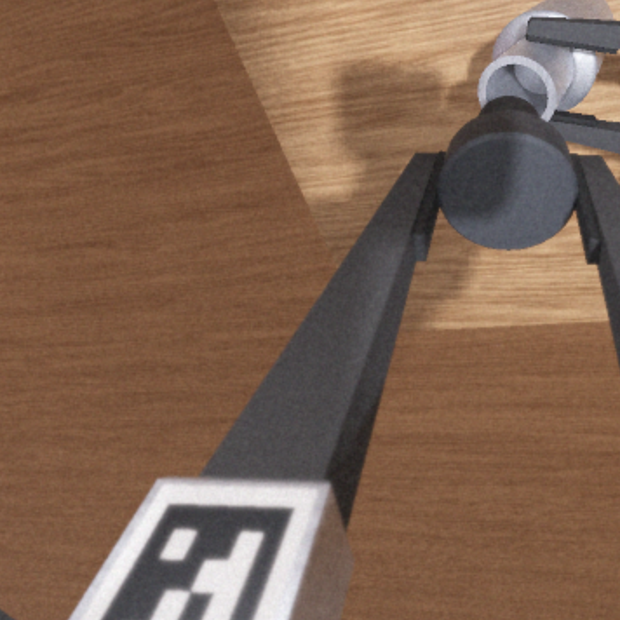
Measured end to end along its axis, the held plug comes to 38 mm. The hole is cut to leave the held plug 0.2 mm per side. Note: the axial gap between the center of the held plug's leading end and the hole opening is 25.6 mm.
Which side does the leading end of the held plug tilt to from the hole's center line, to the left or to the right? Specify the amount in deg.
left, 16 degrees
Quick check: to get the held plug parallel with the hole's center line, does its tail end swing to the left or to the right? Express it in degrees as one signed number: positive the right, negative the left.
-16
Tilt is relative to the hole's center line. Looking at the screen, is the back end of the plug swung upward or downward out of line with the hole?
downward
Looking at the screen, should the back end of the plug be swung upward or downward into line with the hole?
upward
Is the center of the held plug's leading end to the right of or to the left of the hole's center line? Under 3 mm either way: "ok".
right
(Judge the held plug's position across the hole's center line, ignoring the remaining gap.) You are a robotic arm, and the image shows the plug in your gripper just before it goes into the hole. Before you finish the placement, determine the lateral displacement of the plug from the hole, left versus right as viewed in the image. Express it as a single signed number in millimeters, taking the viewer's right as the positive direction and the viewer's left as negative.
+4.9 mm
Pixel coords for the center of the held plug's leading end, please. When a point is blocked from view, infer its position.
x=508, y=125
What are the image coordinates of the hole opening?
x=516, y=95
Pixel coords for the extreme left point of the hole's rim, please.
x=485, y=92
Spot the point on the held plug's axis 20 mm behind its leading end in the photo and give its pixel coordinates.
x=508, y=158
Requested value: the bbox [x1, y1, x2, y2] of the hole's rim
[485, 64, 548, 125]
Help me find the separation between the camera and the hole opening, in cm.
15.7 cm
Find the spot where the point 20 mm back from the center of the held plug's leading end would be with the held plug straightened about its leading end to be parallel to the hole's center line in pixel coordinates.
x=486, y=154
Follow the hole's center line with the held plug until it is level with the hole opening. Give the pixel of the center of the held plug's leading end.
x=529, y=98
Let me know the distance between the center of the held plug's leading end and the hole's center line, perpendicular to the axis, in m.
0.0049 m
